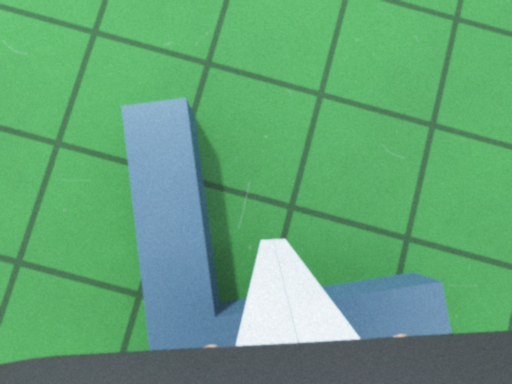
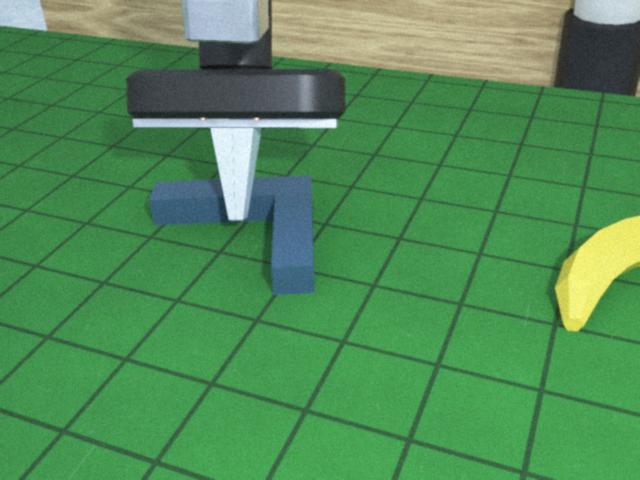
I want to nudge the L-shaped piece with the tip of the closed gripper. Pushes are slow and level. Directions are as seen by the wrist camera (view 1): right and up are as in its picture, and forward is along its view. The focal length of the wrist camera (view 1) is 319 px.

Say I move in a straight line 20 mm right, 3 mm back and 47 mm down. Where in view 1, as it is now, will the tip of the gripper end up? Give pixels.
(324, 380)

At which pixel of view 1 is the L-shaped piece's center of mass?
(244, 277)

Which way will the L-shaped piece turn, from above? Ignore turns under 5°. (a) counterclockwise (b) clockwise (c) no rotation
b

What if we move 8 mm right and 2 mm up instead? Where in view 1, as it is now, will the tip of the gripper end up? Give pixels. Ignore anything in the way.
(292, 252)
